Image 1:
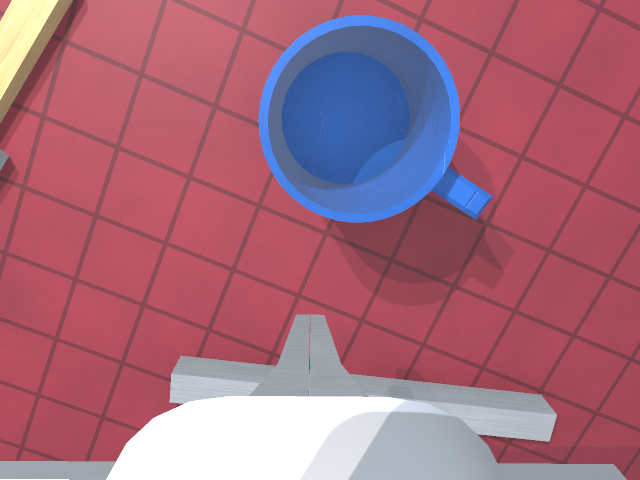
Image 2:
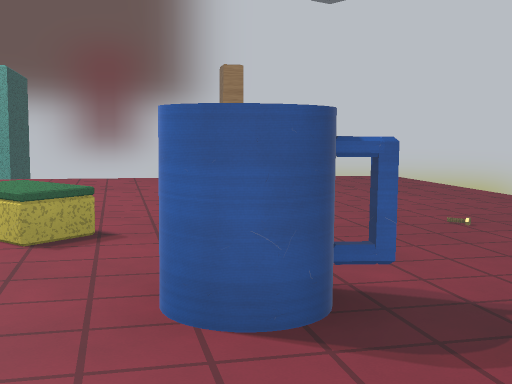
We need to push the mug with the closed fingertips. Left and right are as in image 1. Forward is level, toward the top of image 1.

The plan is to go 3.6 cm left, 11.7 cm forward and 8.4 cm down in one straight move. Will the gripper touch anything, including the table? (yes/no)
yes
